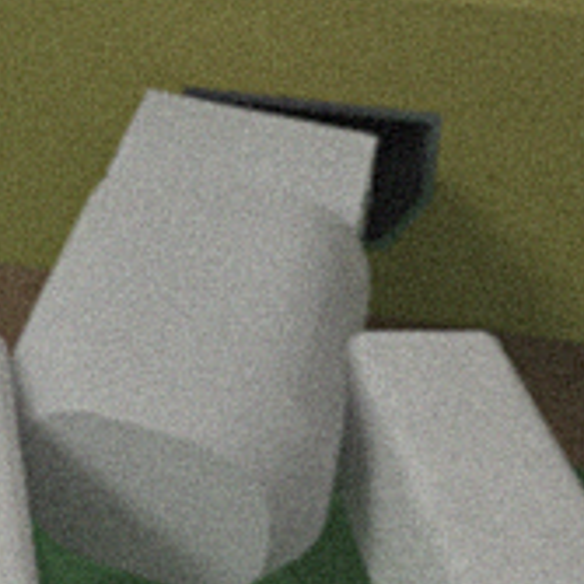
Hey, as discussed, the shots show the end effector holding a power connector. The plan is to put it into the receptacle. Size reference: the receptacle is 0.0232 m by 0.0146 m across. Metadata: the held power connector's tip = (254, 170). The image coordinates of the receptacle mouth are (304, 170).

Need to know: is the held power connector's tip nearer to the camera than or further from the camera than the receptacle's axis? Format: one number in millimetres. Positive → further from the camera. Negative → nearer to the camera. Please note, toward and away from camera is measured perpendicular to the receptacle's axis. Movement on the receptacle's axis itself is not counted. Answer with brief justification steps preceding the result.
Tip at (254, 170), receptacle at (304, 170)
Gap along the axis ≈ 3.3 mm
Pushed straight in, it lands at (254, 153)
Its miss has a component of 14.5 px nearer to the camera
Scale that way ≈ 8.46 px/mm
Offset = 14.5 / 8.46 = 1.7 mm
Final answer: -1.7
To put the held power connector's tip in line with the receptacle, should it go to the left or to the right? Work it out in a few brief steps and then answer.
Tip at (254, 170), receptacle at (304, 170)
Gap along the axis ≈ 3.3 mm
Pushed straight in, it lands at (254, 153)
Its miss has a component of 50.0 px to the left
Scale that way ≈ 10.06 px/mm
Offset = 50.0 / 10.06 = 5.0 mm
Final answer: Right
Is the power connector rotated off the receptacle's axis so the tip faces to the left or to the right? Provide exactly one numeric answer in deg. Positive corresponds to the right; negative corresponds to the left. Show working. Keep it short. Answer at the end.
Tip at (254, 170)
30 mm back along its center line: (190, 357)
If it were straight, that would be at (248, 366)
The difference has a component of 59.0 px to the left
At about 12.17 px/mm, that's 59.0 / 12.17 = 4.8 mm
Its rear end leans asin(4.8 / 30) = 9° that way, so its tip points to the right
Final answer: 9
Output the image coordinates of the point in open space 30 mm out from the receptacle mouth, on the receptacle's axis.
(309, 363)
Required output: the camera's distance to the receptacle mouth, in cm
17.4 cm
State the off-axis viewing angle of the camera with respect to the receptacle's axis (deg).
32
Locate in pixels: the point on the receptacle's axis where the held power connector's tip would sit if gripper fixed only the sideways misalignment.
(305, 188)
